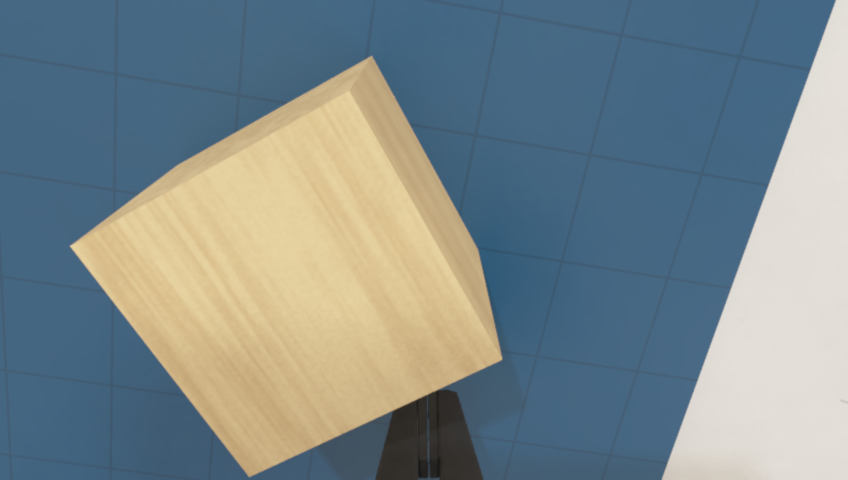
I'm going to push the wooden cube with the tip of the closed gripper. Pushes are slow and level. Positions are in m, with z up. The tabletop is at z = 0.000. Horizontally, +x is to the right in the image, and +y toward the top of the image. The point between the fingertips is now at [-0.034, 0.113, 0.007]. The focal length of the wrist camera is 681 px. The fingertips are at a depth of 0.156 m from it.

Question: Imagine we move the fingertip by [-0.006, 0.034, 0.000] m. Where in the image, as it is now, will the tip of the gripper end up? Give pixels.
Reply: [397, 260]

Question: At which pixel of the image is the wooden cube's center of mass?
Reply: [315, 248]

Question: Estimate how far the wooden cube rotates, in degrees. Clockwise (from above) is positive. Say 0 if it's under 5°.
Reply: -9
